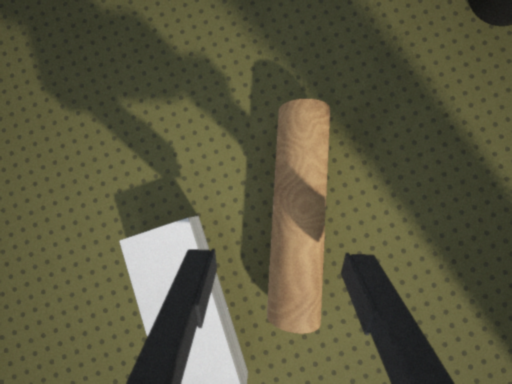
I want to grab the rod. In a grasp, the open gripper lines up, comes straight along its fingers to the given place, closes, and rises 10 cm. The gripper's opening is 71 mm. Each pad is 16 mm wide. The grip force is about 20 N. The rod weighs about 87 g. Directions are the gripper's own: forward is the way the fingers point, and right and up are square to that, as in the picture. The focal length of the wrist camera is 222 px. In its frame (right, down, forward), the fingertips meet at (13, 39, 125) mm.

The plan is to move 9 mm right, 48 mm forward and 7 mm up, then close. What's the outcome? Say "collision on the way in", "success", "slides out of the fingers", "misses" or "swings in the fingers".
success

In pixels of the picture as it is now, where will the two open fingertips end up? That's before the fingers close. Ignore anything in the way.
(239, 205) and (335, 207)

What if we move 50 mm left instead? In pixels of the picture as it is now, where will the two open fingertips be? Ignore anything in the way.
(129, 256) and (252, 260)
